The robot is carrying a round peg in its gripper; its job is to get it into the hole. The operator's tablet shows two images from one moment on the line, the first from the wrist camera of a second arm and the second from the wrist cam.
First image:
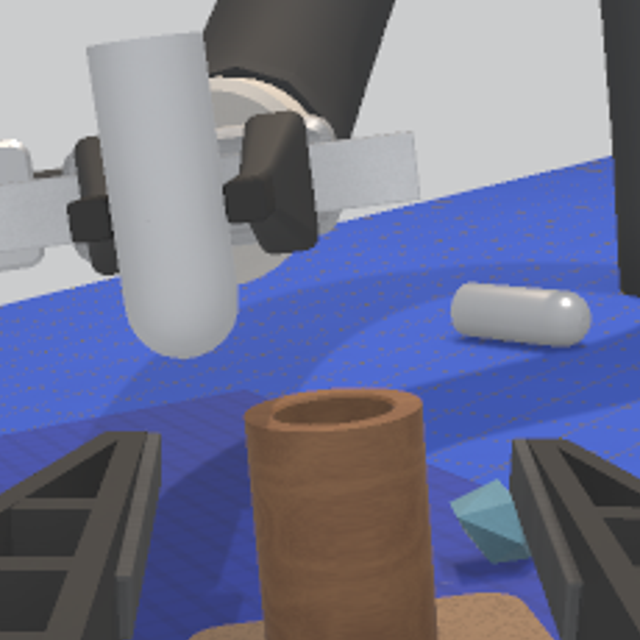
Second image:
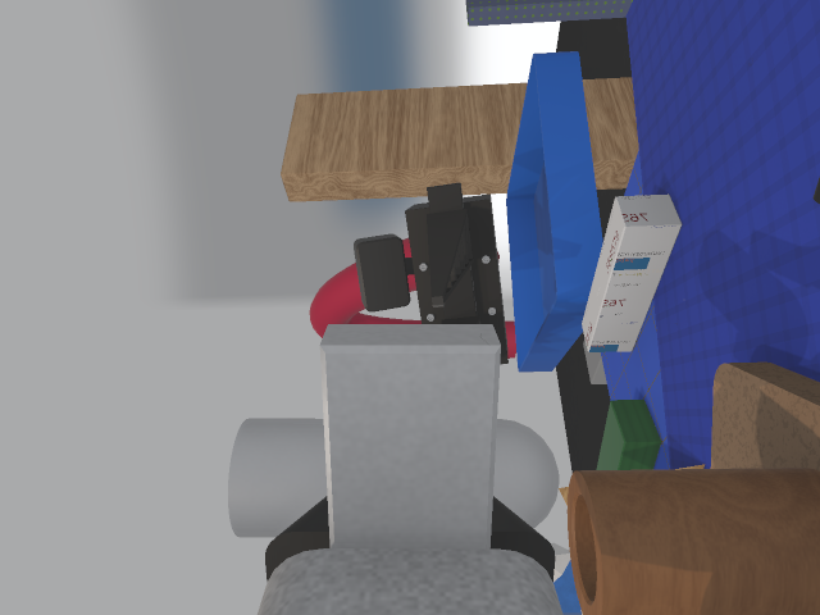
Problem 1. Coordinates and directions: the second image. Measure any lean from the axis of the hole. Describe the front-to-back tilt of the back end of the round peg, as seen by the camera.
Leaning toward the camera
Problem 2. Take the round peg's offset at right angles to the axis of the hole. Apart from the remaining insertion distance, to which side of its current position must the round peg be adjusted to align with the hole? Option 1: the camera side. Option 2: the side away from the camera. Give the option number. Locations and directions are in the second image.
2
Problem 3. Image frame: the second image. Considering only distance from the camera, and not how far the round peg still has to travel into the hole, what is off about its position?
It is too close to the camera
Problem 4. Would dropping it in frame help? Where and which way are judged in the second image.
Yes
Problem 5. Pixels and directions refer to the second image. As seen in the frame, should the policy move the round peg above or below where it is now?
Below
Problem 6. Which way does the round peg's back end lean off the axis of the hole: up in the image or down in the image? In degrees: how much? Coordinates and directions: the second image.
0°
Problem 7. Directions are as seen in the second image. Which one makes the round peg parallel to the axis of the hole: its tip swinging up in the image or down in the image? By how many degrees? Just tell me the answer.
0°
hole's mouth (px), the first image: (332, 408)
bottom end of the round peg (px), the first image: (189, 356)
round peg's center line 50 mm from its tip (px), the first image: (151, 91)
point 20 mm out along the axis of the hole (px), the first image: (323, 301)
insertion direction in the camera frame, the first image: [0.08, 0.97, 0.24]
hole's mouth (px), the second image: (582, 546)
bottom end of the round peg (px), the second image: (556, 476)
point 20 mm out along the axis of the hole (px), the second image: (493, 546)
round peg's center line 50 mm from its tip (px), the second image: (294, 476)
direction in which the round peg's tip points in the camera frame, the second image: [1.00, 0.00, 0.00]
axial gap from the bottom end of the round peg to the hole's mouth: 0.0091 m
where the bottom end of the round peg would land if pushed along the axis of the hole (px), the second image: (605, 475)
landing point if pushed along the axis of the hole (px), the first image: (194, 402)
